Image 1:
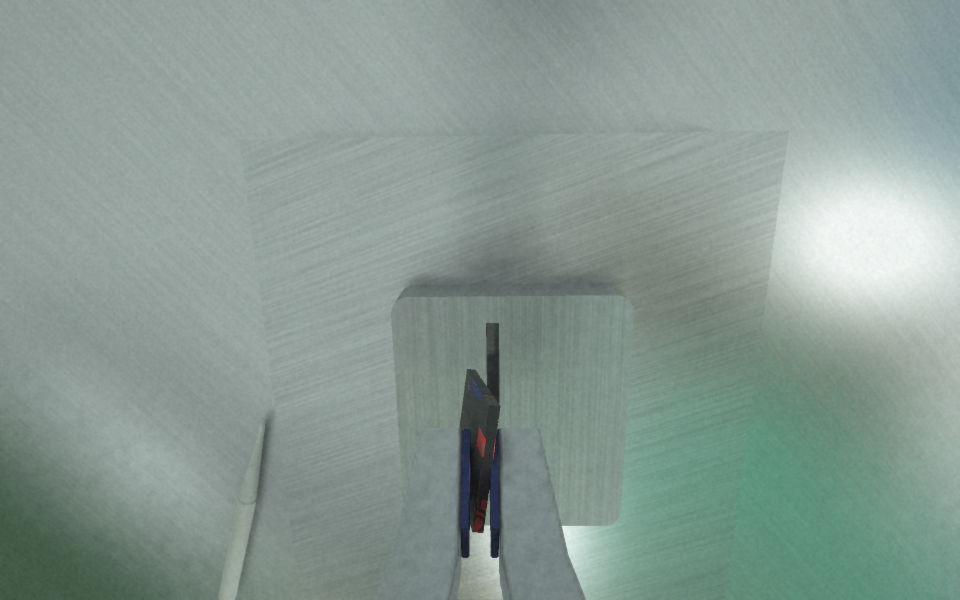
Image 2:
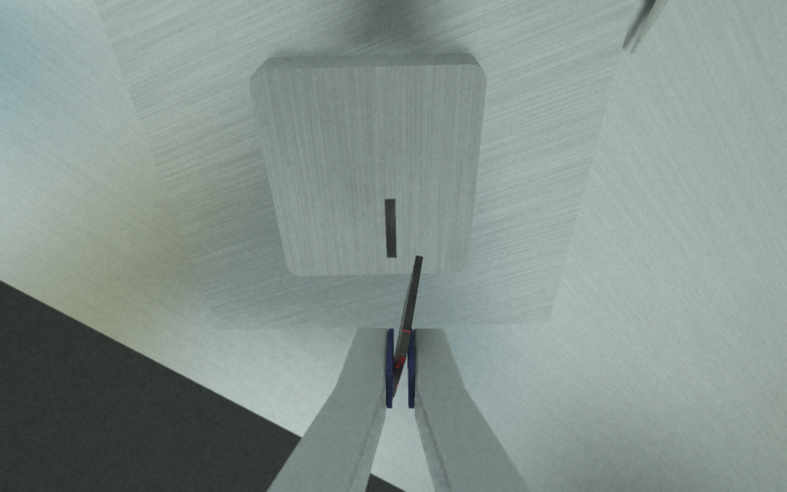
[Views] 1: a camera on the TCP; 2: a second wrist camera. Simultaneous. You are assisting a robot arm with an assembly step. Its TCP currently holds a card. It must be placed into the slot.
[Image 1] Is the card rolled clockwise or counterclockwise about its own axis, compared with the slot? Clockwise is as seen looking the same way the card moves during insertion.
Clockwise

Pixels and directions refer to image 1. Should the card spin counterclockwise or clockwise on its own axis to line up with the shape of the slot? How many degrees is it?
9° counterclockwise

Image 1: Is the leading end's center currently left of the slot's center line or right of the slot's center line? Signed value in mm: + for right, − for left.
-6.7

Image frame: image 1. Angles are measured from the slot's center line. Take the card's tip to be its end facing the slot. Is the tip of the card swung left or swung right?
It's swung left.

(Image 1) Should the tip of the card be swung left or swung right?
It should be swung right.

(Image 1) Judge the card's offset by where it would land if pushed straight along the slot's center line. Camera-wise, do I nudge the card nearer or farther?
nearer

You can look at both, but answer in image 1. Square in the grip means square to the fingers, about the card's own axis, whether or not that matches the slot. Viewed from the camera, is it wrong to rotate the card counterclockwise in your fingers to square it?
No

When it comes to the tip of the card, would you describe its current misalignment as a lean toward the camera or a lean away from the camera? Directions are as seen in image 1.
Away

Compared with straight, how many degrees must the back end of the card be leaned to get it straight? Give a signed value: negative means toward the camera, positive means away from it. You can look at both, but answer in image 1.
+12°
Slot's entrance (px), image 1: (492, 364)
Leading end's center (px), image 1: (464, 417)
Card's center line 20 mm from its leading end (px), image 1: (476, 446)
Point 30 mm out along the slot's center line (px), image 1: (492, 412)
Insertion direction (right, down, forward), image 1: [0.03, -0.27, 0.96]
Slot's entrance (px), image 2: (390, 229)
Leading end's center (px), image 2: (413, 280)
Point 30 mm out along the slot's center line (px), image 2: (391, 284)
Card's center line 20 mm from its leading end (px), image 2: (403, 337)
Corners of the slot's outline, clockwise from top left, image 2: (384, 199), (395, 198), (396, 257), (386, 258)
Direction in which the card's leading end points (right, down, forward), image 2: [0.17, -0.73, 0.67]
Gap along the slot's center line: 29.9 mm
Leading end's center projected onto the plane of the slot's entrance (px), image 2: (409, 226)
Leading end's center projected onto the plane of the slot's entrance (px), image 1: (470, 368)
